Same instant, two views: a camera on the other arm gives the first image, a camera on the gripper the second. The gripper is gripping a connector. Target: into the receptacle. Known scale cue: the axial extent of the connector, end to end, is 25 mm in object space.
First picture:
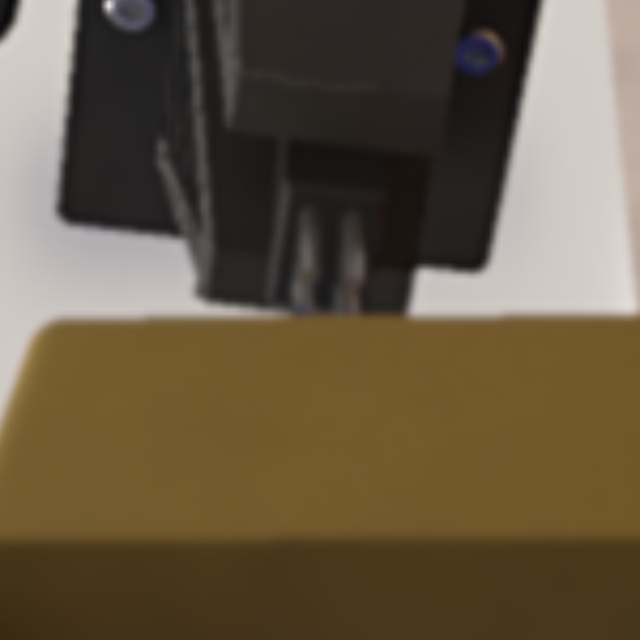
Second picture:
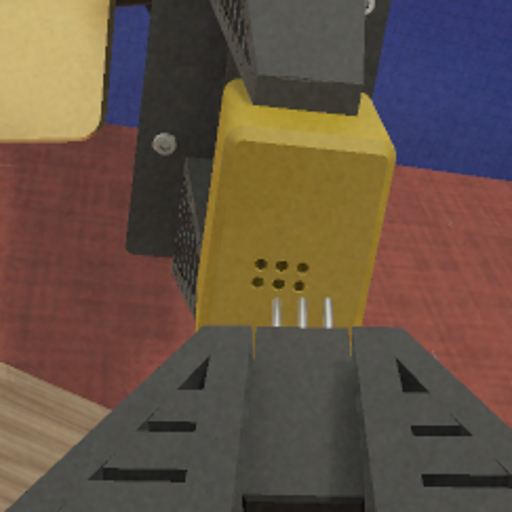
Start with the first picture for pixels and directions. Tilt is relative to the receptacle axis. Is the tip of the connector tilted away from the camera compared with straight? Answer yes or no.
yes
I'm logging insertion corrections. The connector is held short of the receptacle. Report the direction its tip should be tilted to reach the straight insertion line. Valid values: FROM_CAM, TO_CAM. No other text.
TO_CAM
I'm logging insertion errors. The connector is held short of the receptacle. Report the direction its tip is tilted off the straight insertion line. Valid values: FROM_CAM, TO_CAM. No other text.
FROM_CAM
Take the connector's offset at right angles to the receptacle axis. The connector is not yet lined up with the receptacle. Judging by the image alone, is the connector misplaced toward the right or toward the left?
Toward the left
